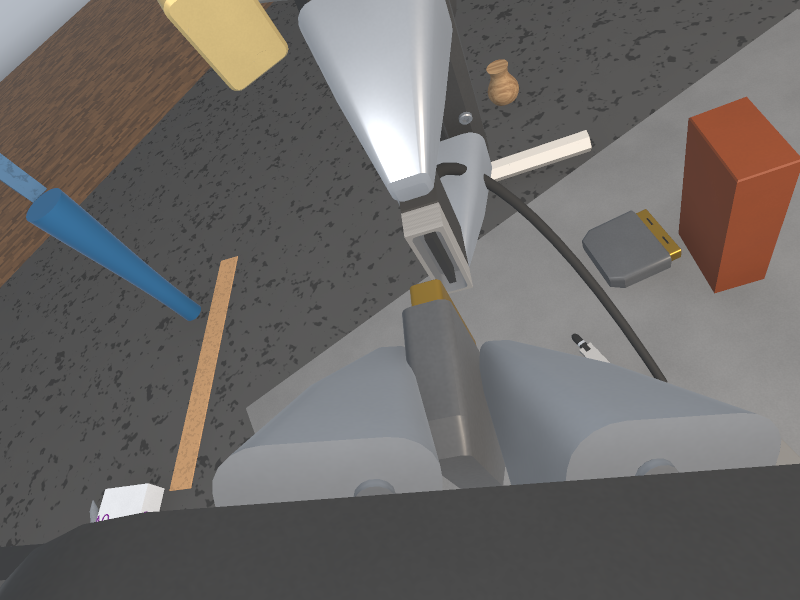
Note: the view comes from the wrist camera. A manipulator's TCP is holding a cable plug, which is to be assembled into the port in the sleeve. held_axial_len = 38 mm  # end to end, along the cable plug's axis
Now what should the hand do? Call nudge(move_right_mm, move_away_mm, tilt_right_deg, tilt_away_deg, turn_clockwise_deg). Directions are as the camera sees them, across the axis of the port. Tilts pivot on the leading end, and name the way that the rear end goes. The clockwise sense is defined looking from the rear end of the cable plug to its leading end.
nudge(1.5, 13.1, 1, 6, 1)

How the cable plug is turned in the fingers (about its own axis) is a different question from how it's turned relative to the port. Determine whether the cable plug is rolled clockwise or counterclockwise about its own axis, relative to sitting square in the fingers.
counterclockwise
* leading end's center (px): (445, 317)
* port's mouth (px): (442, 264)
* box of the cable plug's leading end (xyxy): [407, 277, 476, 349]
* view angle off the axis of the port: 60 degrees
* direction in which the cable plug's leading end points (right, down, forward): [-0.08, -0.84, 0.54]
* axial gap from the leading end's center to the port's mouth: 22.3 mm
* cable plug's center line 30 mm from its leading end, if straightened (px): (466, 441)
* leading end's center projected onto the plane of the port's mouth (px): (432, 241)
